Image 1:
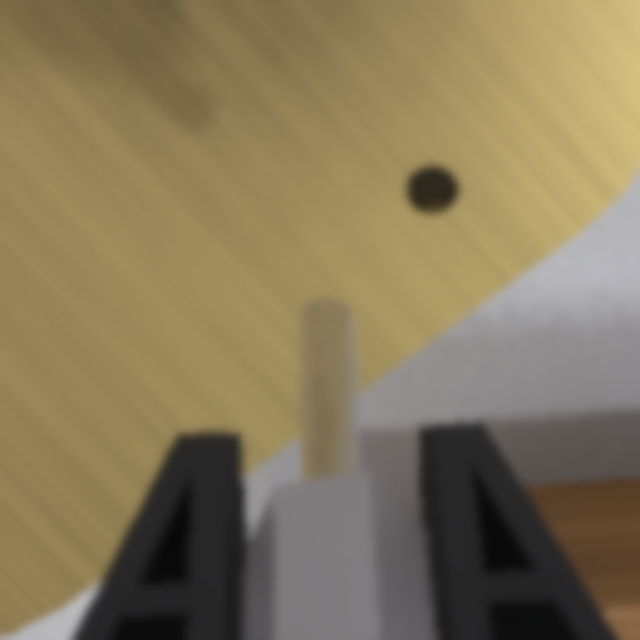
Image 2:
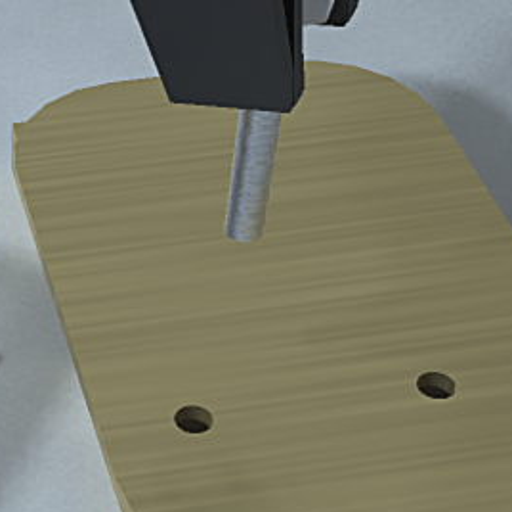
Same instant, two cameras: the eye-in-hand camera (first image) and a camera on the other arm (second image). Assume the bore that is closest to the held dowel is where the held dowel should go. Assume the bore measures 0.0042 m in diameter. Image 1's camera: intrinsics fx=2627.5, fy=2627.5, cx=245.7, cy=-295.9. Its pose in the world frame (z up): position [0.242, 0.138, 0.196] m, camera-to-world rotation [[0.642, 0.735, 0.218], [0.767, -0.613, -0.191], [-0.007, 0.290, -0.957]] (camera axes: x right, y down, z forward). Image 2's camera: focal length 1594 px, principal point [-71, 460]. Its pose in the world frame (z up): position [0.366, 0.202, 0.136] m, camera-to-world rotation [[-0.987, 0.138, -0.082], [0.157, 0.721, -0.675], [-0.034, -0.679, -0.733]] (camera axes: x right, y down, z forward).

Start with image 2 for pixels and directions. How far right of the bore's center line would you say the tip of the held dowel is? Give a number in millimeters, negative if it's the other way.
2.6
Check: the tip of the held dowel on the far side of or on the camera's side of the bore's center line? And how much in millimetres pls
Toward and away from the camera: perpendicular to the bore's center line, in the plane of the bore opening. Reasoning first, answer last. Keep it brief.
Image 2: tip at [244, 229], bore at [193, 419]
Image 1: tip at [325, 322], bore at [432, 189]
Let g be the gap along the axis, d the offset away from image 2's camera, and s the offset to the right in image 2
s ≈ 2.6 mm
In image 2 it looks 19.7 mm out along the axis: 0.7 g + 0.71 d - 0.01 s = 19.7
In image 1 it looks -8.7 mm across the axis (right is positive): -0.98 d - 0.19 s = -8.7
Solving: g = 19.7 mm, d = 8.4 mm
=> far side, 8.4 mm
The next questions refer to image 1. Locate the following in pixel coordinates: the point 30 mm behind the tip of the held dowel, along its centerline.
[336, 581]
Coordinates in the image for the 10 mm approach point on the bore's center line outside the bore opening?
[440, 252]
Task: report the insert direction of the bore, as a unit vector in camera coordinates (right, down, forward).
[0.01, -0.29, 0.96]
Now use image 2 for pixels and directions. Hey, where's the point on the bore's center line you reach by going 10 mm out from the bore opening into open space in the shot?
[202, 351]
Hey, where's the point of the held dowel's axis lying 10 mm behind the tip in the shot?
[255, 148]
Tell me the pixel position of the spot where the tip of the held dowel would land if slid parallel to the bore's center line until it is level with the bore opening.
[224, 369]
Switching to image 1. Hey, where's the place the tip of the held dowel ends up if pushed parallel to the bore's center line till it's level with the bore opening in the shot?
[319, 192]
